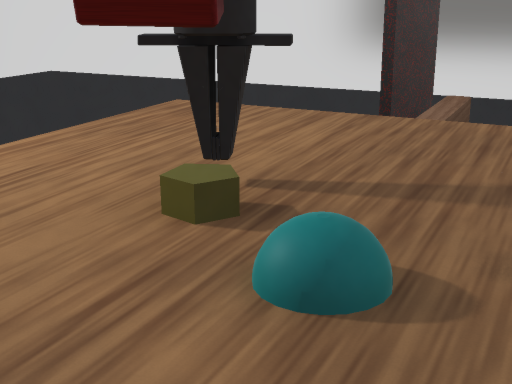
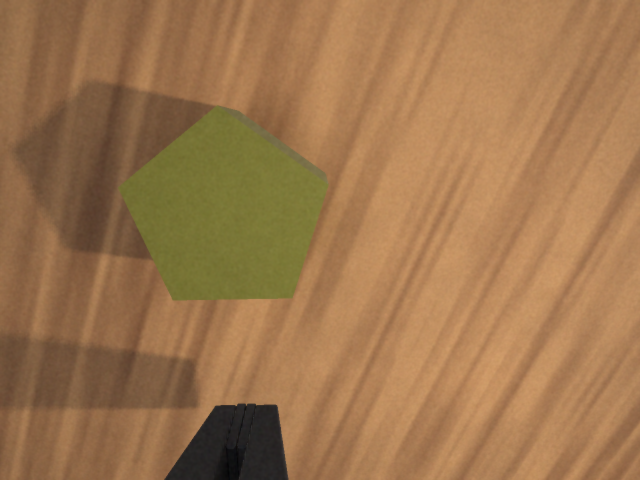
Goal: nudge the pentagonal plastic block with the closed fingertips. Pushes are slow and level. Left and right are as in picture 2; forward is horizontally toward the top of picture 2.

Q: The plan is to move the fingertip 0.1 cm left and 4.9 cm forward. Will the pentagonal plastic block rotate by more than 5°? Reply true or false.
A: false

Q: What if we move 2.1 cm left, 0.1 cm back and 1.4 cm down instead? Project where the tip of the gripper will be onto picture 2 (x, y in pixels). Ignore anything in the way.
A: (187, 395)
